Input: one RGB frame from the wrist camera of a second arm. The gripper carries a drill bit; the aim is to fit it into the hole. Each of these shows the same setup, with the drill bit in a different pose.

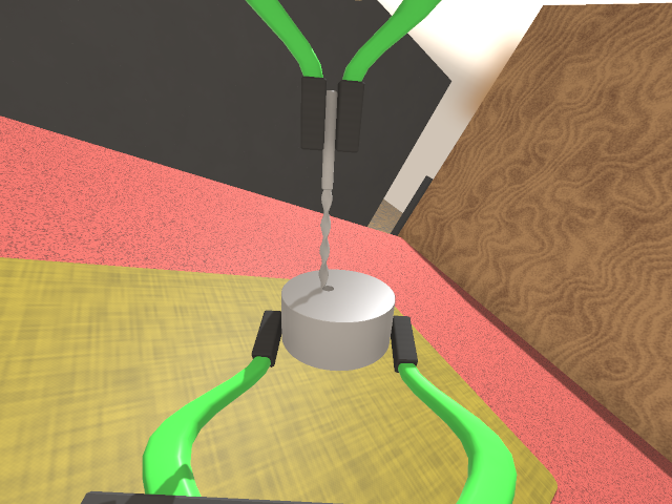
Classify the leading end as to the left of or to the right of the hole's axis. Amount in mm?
left, 1.9 mm
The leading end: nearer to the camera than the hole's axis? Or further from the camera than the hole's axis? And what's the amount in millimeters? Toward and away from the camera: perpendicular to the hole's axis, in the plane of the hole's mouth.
further, 0.1 mm

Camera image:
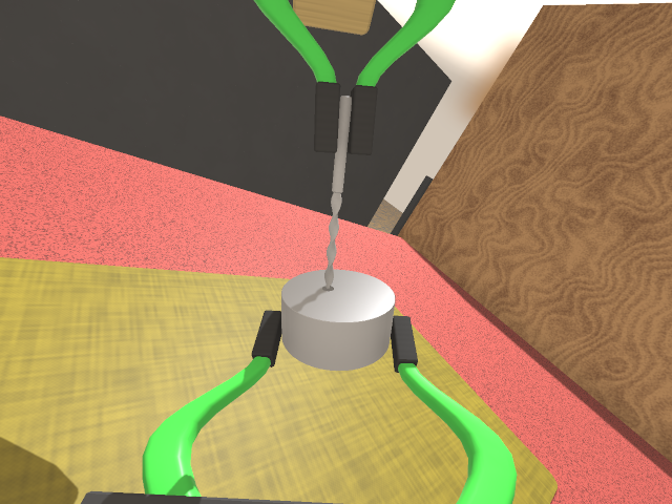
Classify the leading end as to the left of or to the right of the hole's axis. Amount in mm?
left, 0.1 mm
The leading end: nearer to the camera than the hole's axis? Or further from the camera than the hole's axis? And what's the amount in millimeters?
further, 1.1 mm

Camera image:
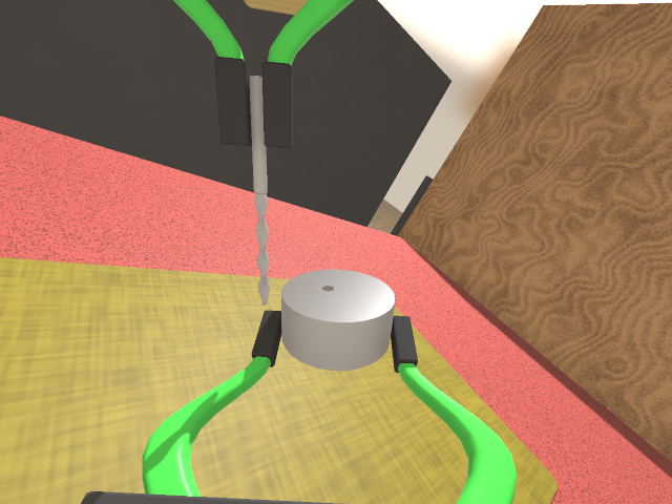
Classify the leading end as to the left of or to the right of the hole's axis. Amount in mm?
left, 22.0 mm
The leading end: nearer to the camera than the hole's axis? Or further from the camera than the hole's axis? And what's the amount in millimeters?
nearer, 11.7 mm

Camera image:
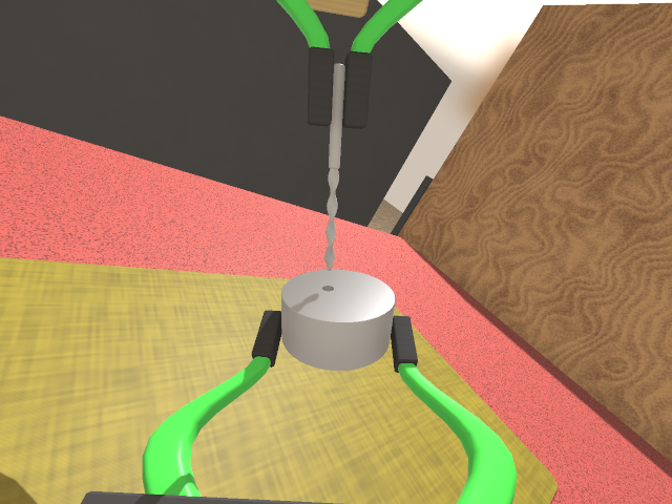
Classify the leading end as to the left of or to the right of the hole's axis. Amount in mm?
0.0 mm
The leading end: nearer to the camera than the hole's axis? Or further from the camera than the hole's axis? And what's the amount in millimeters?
0.0 mm

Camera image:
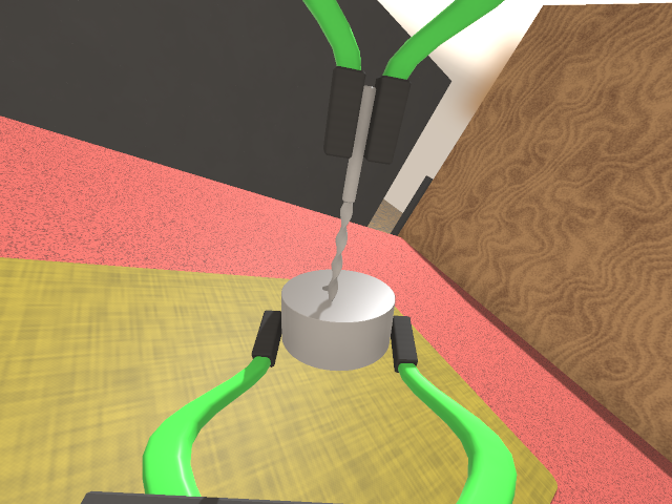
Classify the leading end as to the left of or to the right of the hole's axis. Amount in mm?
right, 1.1 mm
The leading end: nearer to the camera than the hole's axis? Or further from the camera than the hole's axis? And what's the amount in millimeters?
nearer, 9.0 mm

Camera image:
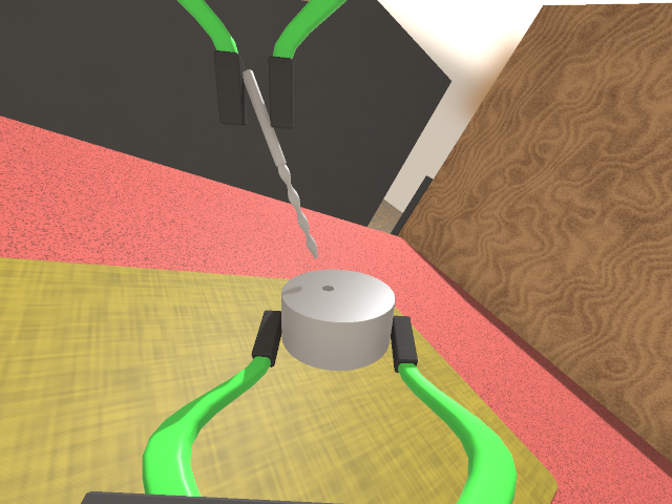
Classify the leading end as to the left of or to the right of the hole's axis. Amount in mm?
left, 5.1 mm
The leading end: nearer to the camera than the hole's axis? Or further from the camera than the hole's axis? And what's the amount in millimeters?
further, 6.8 mm

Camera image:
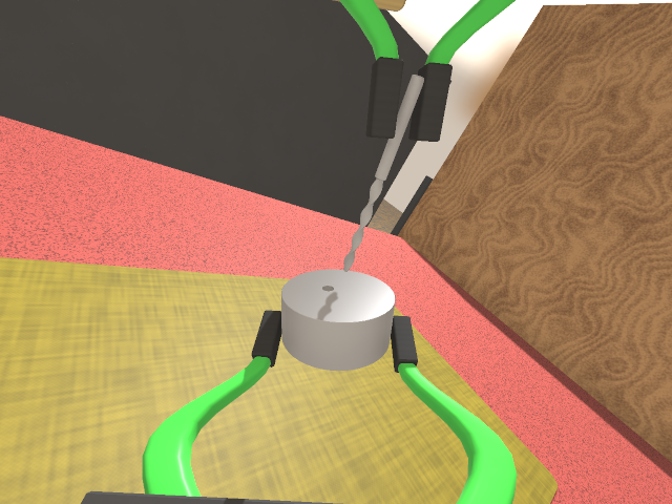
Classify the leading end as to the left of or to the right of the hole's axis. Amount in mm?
right, 6.1 mm
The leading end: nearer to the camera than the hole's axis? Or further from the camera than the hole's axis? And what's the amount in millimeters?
further, 1.8 mm

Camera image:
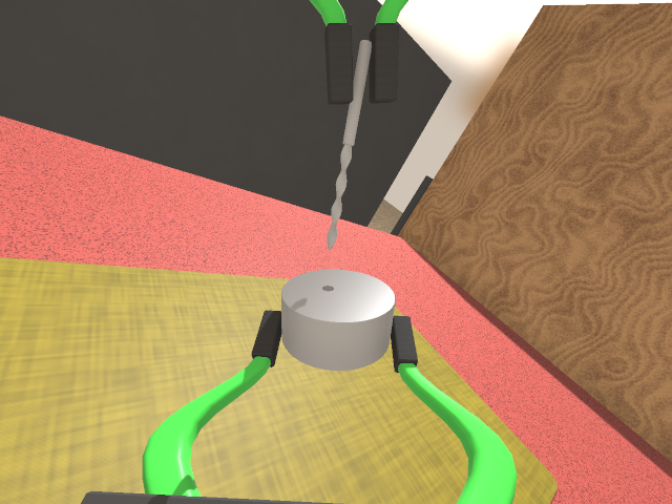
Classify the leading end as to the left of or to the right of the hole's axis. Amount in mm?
left, 0.1 mm
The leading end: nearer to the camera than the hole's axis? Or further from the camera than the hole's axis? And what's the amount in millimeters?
further, 2.1 mm
